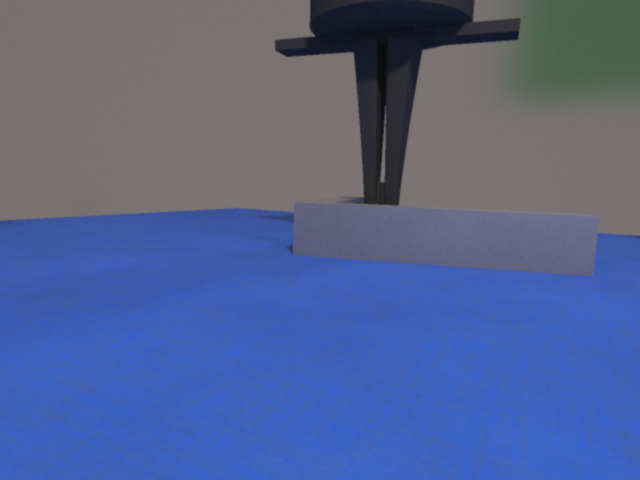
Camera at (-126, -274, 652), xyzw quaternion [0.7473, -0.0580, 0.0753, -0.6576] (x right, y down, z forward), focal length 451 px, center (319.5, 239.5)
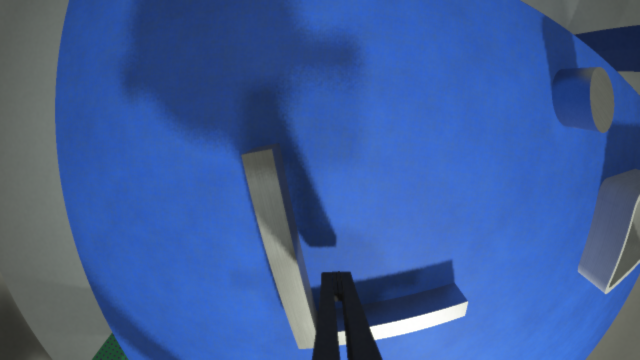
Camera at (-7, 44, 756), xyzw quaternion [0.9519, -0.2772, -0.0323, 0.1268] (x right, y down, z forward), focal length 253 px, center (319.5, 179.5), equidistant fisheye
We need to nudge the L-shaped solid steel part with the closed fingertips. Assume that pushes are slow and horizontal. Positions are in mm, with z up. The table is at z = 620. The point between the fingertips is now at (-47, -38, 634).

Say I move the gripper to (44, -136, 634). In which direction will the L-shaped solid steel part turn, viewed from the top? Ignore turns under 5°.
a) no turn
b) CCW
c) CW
a

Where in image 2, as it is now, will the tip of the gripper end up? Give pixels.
(496, 292)
